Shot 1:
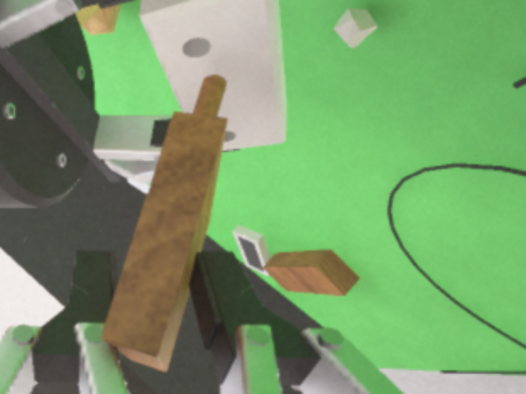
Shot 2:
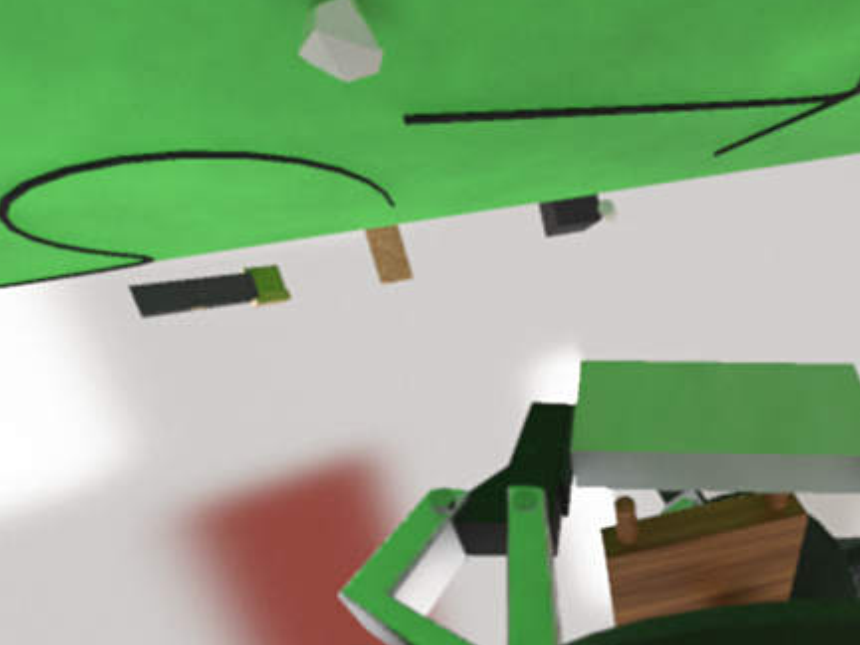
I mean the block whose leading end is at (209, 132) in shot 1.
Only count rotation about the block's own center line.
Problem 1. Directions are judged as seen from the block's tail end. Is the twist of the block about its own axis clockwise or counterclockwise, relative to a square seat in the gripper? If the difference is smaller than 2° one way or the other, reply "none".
Counterclockwise
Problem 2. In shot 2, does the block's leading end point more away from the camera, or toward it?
Toward
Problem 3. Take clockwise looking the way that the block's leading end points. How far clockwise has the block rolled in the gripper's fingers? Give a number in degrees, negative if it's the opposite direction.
-14
